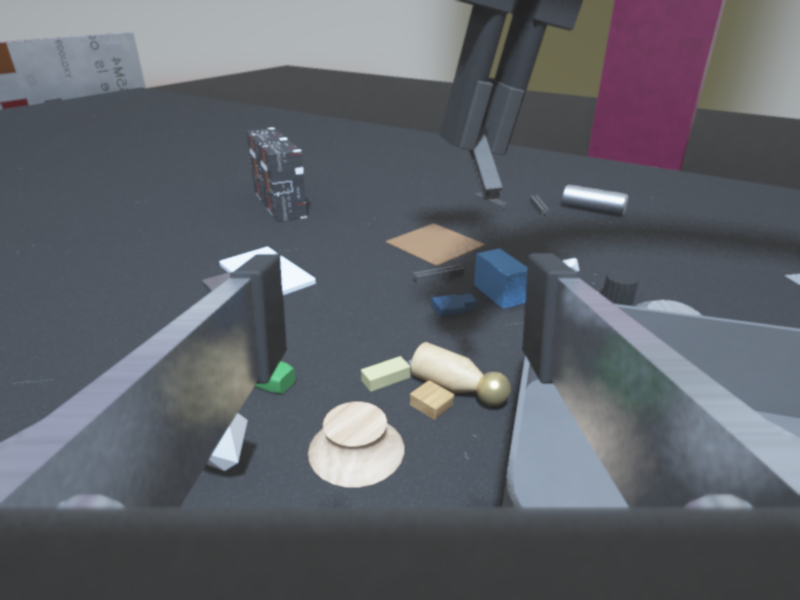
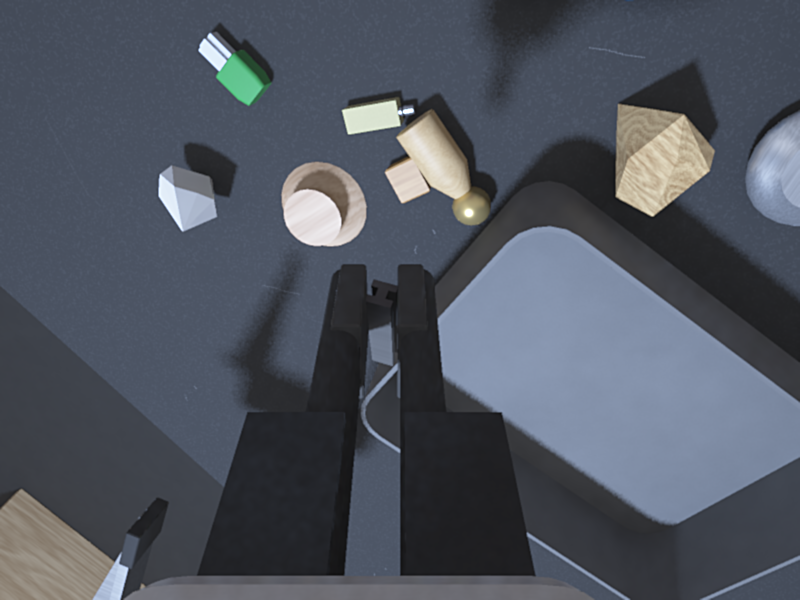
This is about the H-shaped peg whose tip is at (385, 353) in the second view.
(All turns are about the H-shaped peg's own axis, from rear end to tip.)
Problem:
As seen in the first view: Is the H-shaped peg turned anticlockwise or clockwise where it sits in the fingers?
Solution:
Anticlockwise
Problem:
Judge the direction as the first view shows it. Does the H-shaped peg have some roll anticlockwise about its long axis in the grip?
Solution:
Yes
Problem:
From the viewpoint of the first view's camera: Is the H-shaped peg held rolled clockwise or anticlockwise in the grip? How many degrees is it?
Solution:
Anticlockwise, 17 degrees
